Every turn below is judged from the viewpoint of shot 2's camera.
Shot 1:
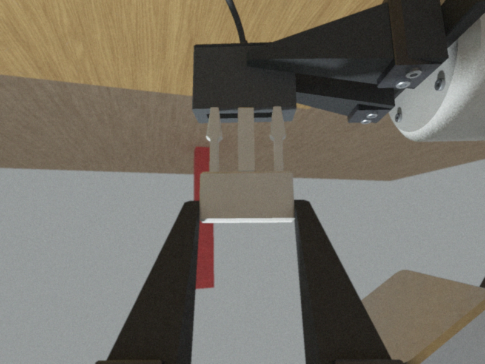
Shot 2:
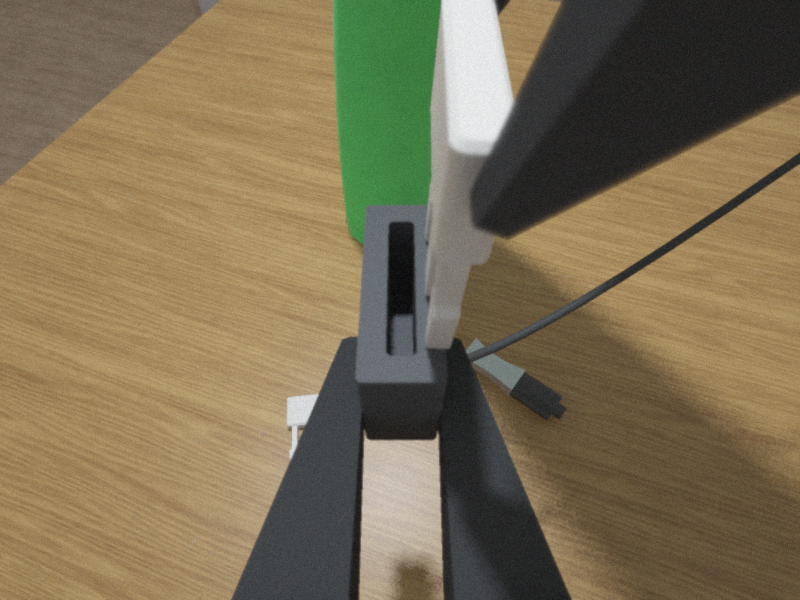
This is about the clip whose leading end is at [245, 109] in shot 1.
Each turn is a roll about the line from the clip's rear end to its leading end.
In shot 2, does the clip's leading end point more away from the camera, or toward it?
away
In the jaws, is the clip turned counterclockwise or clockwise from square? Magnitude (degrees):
0.0°
